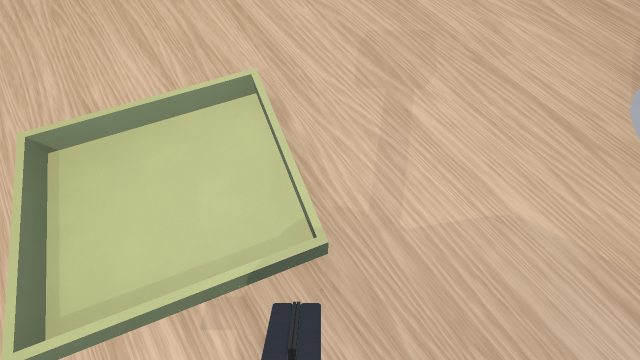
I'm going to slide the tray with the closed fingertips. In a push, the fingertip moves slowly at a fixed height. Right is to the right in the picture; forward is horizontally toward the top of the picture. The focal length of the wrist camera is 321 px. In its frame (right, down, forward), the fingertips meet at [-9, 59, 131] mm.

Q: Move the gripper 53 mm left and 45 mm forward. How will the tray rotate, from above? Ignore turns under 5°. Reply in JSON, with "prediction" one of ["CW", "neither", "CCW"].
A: {"prediction": "neither"}
